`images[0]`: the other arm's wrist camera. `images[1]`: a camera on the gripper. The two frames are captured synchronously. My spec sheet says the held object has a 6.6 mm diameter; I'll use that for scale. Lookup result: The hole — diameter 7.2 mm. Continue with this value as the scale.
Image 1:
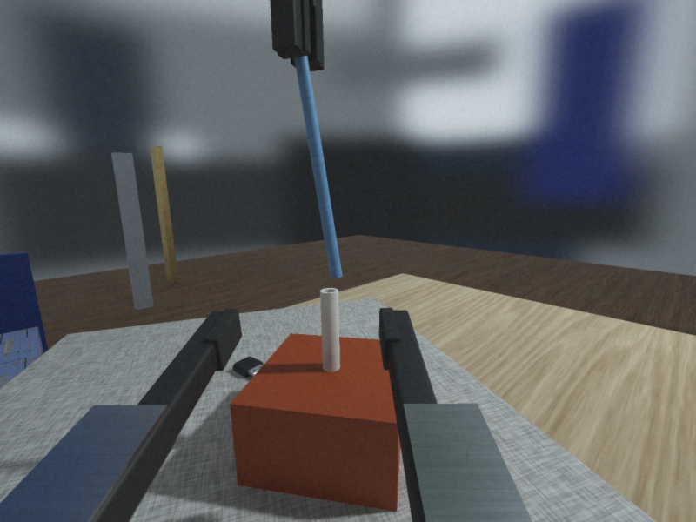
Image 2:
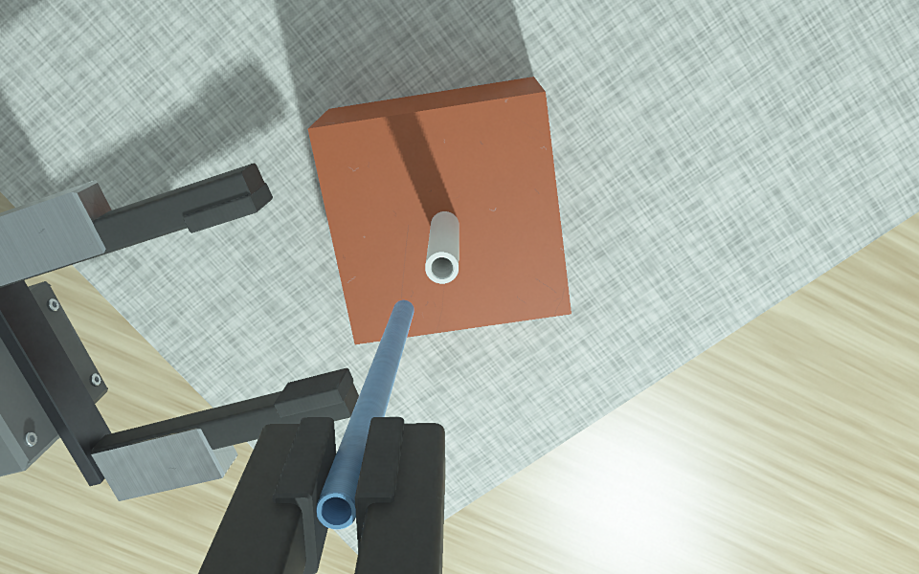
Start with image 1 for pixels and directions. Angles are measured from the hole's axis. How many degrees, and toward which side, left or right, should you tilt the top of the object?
8 degrees, right
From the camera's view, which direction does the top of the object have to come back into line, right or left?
Right
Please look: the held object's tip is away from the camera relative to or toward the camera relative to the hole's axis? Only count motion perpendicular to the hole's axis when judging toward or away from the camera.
Toward
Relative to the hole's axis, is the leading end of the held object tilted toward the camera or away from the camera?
Toward
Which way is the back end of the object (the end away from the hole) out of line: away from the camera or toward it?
Away from the camera
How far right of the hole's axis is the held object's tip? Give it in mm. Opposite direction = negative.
+4.4
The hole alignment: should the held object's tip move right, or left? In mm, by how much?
Left, 4.4 mm
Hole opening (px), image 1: (329, 290)
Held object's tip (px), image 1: (336, 276)
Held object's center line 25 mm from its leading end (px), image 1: (329, 232)
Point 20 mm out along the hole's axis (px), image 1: (328, 258)
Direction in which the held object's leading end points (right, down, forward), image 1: [0.15, 0.98, 0.16]
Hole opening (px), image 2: (442, 267)
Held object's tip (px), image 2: (403, 310)
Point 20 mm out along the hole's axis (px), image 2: (440, 289)
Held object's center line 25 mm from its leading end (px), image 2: (396, 330)
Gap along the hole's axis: 12.5 mm
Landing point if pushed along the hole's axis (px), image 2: (406, 296)
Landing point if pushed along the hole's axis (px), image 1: (336, 298)
